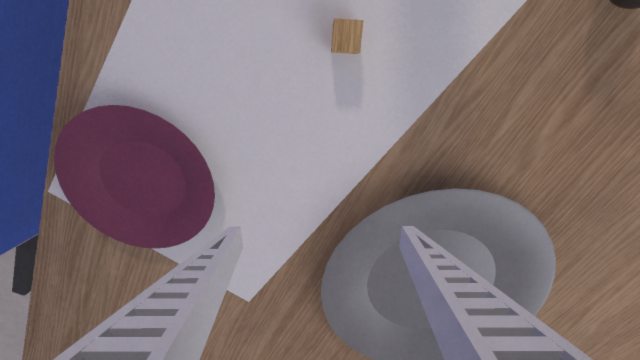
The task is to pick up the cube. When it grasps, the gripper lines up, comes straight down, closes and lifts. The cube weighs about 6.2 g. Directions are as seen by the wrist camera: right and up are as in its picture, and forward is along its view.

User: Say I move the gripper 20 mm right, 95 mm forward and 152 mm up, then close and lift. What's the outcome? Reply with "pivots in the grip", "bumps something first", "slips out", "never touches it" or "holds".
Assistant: never touches it
